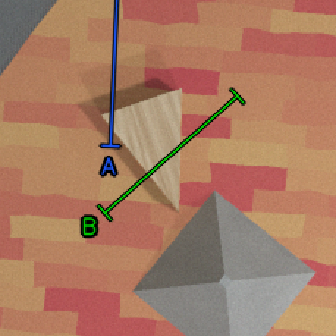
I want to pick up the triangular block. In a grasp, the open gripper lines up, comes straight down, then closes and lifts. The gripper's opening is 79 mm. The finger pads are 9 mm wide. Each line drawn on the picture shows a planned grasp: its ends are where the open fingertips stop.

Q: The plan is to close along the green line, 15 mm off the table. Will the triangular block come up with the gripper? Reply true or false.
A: true
